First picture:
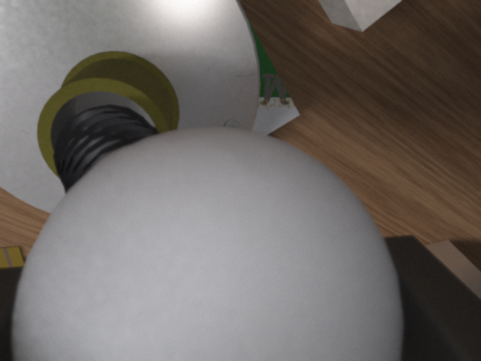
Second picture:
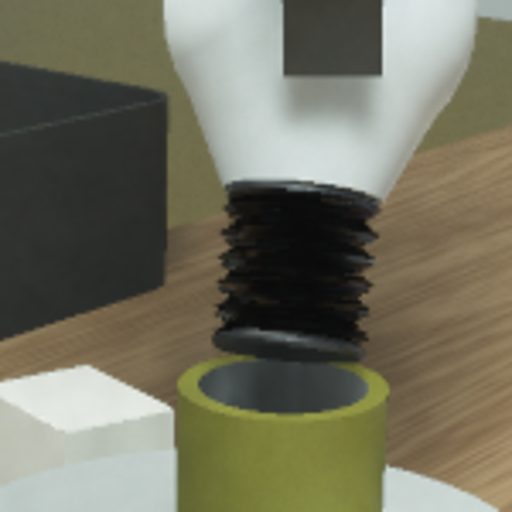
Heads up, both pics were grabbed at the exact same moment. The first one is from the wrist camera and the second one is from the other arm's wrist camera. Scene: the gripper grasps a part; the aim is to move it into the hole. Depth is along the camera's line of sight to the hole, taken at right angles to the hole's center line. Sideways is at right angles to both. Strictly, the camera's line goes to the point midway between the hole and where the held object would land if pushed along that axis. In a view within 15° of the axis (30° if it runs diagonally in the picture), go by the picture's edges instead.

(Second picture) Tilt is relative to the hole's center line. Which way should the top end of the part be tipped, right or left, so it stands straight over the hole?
It should be tipped left.

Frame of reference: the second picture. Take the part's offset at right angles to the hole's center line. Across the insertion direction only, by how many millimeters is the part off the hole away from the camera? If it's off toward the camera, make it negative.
+1.0 mm

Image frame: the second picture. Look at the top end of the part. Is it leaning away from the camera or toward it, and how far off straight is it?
Away from the camera, 24.4 degrees

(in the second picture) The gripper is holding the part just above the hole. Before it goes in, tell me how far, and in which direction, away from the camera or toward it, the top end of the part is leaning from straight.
24.4 degrees, away from the camera

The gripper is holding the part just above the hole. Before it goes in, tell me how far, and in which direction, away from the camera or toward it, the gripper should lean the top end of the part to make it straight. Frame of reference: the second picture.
24.4 degrees, toward the camera
